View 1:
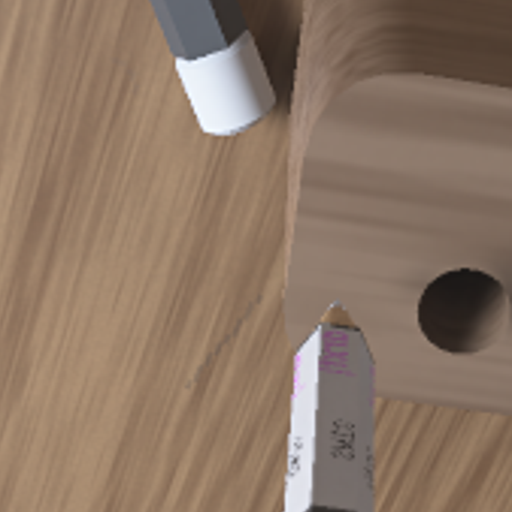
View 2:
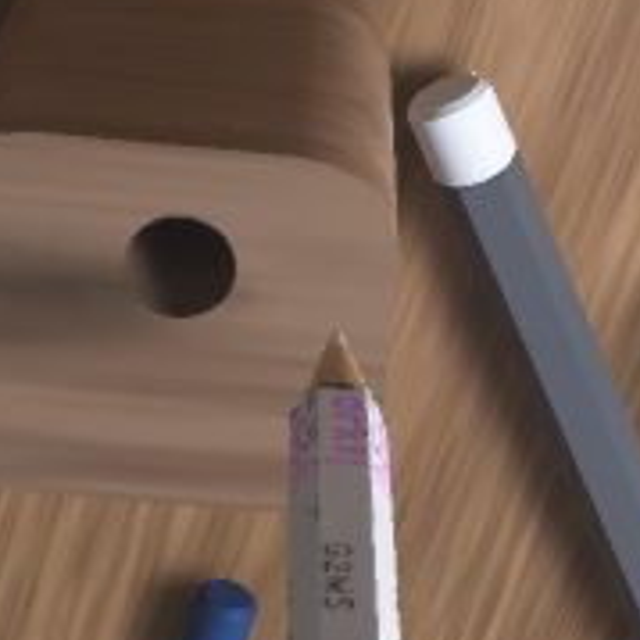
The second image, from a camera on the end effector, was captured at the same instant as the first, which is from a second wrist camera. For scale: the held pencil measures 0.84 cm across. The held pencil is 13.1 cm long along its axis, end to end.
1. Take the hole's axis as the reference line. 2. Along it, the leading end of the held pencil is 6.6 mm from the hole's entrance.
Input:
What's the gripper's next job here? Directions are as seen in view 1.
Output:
Swing the held pencil's back end 3° away from the camera, pivoting on its leading end. Move the held pencil 0.014 m right and 0.005 m away from the camera. Then slide it straight in.
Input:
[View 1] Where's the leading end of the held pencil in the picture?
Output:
(337, 303)
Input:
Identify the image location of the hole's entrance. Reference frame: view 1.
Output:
(464, 312)
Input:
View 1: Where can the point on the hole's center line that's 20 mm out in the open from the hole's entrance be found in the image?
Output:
(473, 398)
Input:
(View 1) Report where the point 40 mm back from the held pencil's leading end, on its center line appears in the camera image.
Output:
(330, 474)
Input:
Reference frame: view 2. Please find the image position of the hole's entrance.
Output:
(179, 267)
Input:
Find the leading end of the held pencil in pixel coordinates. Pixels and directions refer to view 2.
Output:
(335, 334)
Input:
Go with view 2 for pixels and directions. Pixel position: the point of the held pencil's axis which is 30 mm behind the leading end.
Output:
(341, 536)
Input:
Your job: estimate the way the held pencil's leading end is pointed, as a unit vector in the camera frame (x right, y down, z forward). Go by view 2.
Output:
[-0.04, -0.41, 0.91]
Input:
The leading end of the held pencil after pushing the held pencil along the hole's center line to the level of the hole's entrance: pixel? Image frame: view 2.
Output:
(335, 300)
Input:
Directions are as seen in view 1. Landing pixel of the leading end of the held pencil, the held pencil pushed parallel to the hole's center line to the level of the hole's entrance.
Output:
(337, 276)
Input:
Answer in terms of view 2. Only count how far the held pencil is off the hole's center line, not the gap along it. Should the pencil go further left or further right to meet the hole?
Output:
left
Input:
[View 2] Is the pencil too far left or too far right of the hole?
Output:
right
